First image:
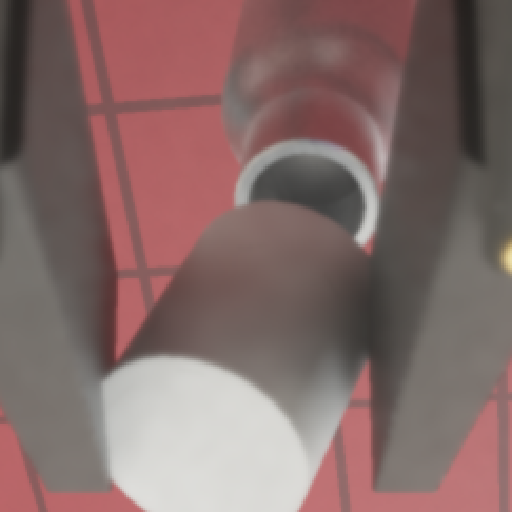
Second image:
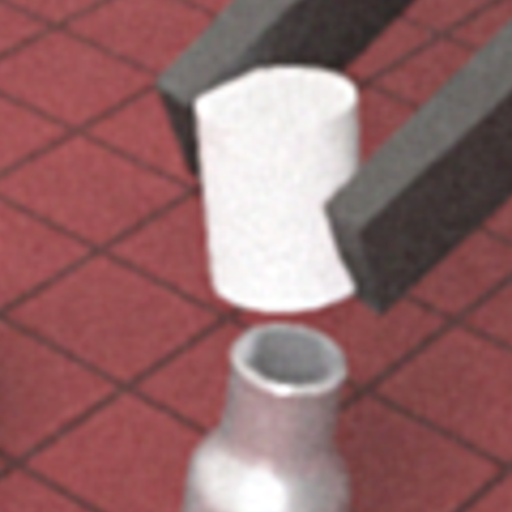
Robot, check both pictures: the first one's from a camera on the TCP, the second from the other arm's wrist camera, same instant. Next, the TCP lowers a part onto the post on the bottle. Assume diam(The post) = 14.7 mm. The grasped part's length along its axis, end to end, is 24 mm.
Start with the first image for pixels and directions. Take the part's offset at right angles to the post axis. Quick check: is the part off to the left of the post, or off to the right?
It's off to the left.
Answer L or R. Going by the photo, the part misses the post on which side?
L
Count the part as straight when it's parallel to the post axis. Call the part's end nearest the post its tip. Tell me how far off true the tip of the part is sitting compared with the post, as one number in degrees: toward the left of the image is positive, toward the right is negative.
-13°
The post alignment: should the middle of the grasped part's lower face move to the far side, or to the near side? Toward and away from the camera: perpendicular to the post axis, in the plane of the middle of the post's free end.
Near side
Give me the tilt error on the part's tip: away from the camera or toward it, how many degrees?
Toward the camera, 3°
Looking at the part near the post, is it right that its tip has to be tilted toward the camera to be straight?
No
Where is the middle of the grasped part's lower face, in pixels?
(287, 290)
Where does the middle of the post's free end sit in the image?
(306, 207)
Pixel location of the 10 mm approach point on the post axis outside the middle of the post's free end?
(299, 260)
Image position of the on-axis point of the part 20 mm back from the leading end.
(215, 419)
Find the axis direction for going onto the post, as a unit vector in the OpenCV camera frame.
[0.10, -0.68, 0.73]
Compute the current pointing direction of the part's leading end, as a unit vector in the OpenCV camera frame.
[0.33, -0.67, 0.67]
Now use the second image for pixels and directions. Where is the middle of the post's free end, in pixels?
(289, 356)
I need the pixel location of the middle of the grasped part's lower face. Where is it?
(289, 275)
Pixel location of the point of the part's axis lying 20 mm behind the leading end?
(278, 132)
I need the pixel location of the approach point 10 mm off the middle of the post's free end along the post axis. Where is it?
(300, 294)
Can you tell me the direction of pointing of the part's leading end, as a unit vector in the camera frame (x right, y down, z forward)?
[0.13, 0.91, 0.40]
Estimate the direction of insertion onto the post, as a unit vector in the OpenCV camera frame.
[-0.06, 0.84, 0.54]
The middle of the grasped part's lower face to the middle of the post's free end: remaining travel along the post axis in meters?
0.0130 m
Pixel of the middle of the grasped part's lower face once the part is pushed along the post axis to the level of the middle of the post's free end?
(276, 357)
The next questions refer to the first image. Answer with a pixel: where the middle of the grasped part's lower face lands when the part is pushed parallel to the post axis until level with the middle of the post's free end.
(296, 220)
